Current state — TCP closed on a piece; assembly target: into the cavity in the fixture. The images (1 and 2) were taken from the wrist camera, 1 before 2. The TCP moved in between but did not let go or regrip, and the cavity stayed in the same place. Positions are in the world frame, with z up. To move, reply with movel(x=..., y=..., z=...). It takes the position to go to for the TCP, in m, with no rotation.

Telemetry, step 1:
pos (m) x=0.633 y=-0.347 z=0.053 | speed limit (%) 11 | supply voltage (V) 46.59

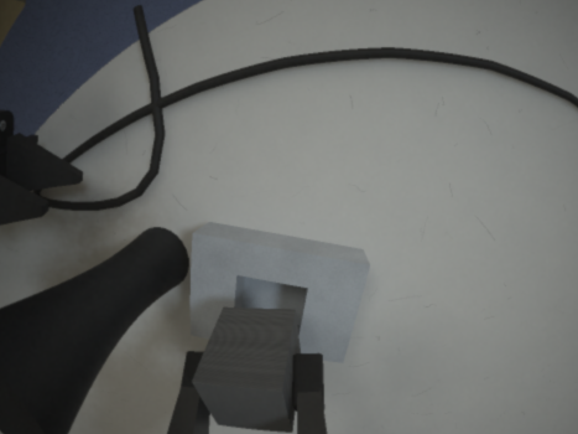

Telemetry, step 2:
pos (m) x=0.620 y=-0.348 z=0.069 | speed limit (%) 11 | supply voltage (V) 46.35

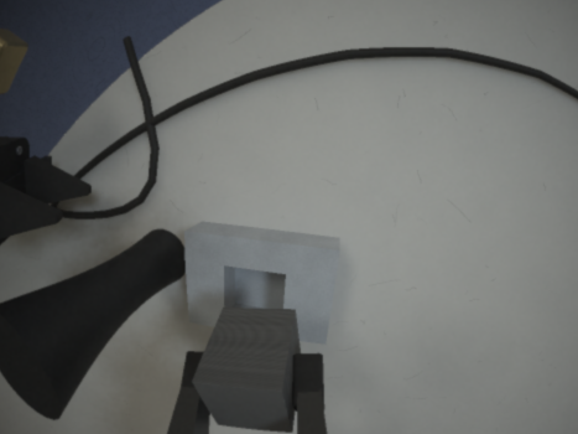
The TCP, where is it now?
x=0.620 y=-0.348 z=0.069
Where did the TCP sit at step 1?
x=0.633 y=-0.347 z=0.053
